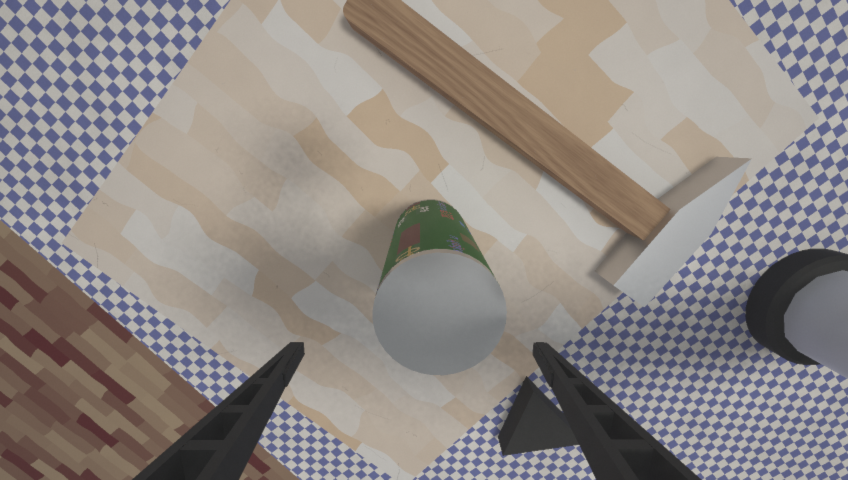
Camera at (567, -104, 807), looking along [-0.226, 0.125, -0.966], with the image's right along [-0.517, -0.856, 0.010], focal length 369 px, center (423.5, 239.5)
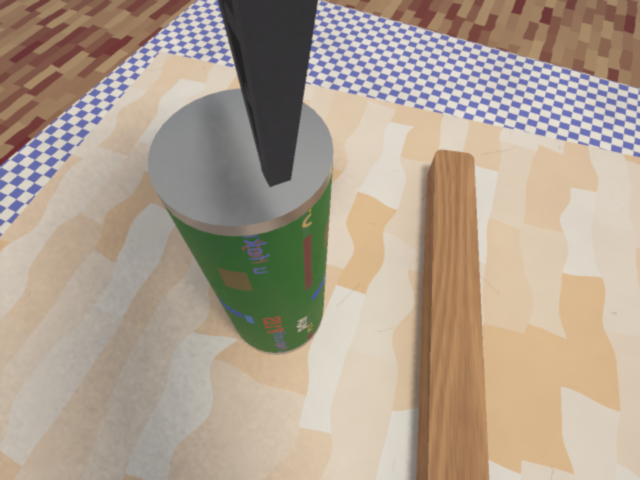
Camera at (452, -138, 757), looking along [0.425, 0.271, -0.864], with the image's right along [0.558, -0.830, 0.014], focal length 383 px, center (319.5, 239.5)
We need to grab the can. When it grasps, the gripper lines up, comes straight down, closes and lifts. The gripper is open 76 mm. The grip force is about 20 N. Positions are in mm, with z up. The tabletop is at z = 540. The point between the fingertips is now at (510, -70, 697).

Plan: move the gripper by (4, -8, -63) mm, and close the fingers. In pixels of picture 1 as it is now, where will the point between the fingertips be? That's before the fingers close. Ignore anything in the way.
(427, 264)

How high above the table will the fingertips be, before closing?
94 mm

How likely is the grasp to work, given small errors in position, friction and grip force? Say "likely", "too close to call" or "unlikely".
likely
